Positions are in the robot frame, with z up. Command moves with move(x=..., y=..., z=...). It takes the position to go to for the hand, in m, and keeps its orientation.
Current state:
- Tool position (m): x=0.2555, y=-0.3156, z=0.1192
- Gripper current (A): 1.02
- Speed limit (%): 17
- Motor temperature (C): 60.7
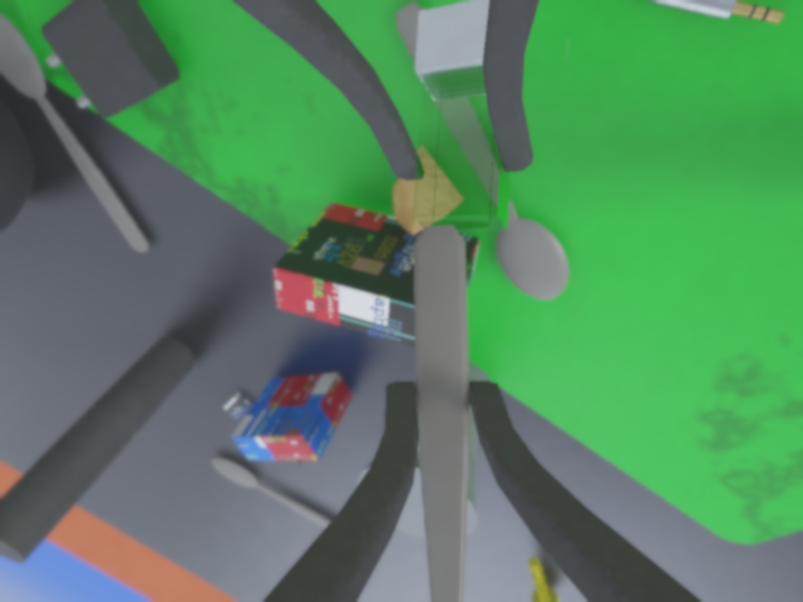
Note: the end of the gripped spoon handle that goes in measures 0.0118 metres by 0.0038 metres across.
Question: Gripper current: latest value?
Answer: 1.02 A
